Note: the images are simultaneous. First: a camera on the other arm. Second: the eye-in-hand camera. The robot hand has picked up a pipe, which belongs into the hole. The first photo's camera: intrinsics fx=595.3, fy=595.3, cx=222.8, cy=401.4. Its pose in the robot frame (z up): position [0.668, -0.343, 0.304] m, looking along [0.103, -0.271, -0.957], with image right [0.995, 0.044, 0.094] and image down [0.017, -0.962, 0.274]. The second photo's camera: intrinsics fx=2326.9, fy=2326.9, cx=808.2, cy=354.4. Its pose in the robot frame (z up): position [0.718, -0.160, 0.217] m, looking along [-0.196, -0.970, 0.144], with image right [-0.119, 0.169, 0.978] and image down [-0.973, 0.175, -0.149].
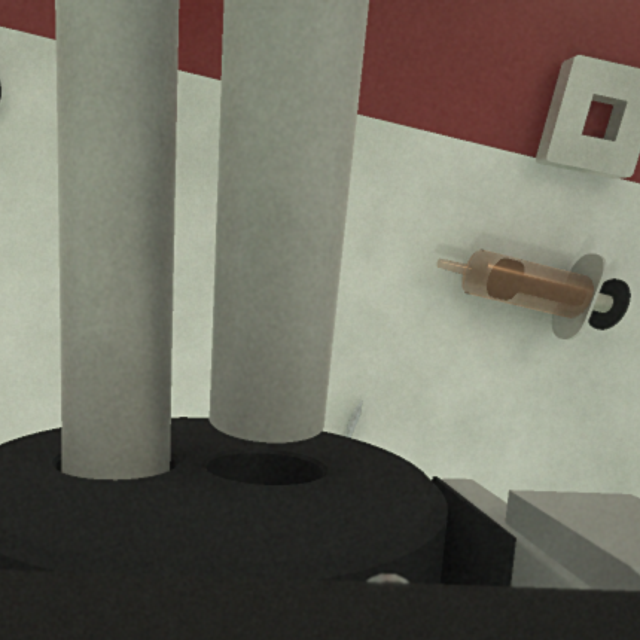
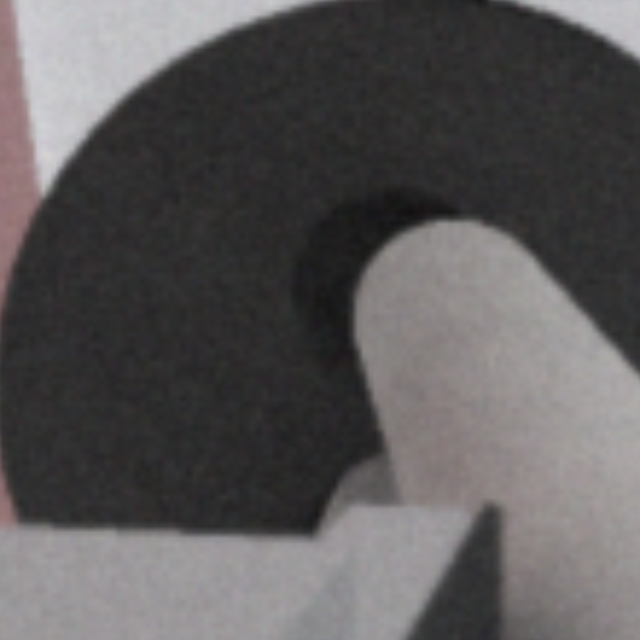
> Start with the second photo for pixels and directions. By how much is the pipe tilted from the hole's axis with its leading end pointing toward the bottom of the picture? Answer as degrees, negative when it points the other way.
1
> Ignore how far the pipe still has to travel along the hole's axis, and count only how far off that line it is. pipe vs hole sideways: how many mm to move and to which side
6.0 mm, left
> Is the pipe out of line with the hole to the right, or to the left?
right
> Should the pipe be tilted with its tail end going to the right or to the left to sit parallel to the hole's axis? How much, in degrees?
left, 9 degrees
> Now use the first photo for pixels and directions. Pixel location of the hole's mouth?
[264, 465]
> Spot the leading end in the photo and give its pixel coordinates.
[266, 419]
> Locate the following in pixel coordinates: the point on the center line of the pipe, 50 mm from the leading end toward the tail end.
[292, 54]
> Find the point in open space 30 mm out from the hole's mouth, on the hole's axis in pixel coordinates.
[273, 283]
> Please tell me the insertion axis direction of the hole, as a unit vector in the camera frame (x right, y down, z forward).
[-0.04, 0.98, 0.18]
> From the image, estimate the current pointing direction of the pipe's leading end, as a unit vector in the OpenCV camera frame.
[-0.04, 0.94, 0.33]
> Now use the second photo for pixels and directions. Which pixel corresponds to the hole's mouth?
[396, 297]
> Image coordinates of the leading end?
[454, 318]
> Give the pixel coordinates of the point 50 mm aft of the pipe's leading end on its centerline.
[517, 431]
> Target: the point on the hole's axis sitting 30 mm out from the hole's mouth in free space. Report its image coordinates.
[362, 358]
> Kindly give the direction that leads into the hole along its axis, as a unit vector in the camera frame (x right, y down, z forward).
[-0.08, -0.19, 0.98]
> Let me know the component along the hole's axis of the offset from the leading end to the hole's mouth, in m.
0.0091 m
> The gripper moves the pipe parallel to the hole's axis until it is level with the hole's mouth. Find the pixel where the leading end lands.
[460, 302]
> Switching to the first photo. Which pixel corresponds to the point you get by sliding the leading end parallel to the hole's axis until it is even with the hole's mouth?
[263, 475]
